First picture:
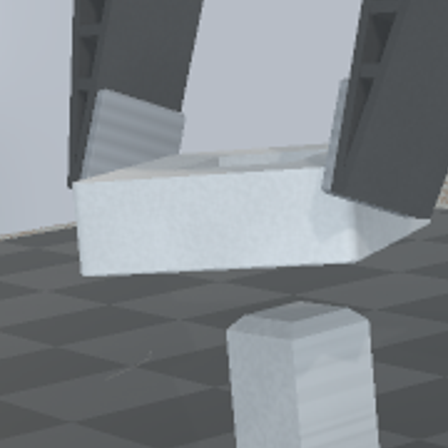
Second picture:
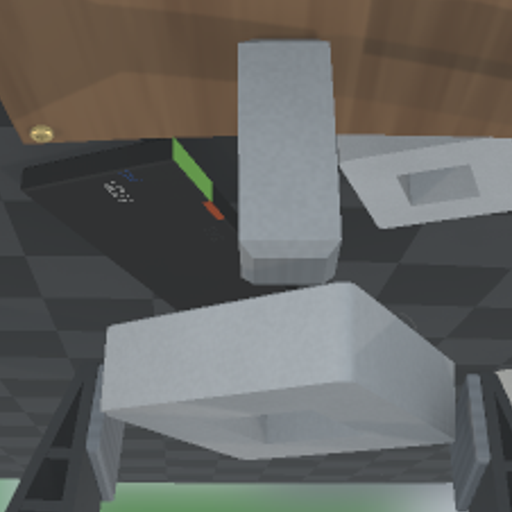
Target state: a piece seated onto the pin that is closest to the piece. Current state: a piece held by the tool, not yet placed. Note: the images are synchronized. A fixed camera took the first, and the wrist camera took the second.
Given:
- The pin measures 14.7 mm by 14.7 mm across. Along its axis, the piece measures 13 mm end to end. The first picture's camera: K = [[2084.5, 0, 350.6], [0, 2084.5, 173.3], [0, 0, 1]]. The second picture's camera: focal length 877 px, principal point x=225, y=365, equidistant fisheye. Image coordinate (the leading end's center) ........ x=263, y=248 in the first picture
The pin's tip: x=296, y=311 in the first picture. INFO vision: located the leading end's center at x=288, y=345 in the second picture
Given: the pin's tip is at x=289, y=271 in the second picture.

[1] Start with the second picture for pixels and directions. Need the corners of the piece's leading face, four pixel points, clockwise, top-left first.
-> x=101, y=326, x=350, y=278, x=457, y=363, x=246, y=390
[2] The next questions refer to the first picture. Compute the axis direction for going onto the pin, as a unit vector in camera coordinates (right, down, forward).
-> [0.08, 0.99, 0.13]
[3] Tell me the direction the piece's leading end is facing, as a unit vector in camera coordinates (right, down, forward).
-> [0.09, 0.99, 0.09]
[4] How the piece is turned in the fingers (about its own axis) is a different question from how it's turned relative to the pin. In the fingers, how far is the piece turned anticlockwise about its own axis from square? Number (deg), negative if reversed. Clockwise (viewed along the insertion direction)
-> +31
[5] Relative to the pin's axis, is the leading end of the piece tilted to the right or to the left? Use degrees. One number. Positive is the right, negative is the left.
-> +1
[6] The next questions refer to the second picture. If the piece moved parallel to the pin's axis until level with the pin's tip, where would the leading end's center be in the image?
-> x=287, y=283
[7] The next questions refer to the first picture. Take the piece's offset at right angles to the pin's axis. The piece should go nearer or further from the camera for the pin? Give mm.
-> Further, 3.0 mm.
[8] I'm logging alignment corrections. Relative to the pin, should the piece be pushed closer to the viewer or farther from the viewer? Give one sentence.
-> It should be pushed farther from the viewer.
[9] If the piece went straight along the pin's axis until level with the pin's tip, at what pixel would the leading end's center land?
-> x=269, y=318
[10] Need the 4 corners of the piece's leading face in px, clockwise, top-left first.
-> x=76, y=277, x=184, y=236, x=434, y=222, x=357, y=263
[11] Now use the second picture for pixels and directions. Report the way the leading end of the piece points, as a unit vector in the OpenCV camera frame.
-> [0.04, -0.96, 0.28]
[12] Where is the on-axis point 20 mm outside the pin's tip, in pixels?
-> x=292, y=401
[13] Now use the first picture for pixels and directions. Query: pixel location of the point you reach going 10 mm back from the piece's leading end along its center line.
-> x=256, y=179
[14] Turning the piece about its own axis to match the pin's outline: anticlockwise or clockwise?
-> Clockwise
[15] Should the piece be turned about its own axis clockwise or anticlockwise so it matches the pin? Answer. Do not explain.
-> Clockwise
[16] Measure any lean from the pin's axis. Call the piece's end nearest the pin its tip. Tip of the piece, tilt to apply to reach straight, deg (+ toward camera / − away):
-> -3°
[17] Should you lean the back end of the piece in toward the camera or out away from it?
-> toward
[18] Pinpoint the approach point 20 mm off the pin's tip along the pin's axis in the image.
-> x=284, y=175
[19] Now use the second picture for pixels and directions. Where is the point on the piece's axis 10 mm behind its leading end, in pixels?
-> x=287, y=409
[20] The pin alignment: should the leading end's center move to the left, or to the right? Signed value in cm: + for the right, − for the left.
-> +0.03
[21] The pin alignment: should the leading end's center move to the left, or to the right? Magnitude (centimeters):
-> 0.03 cm right
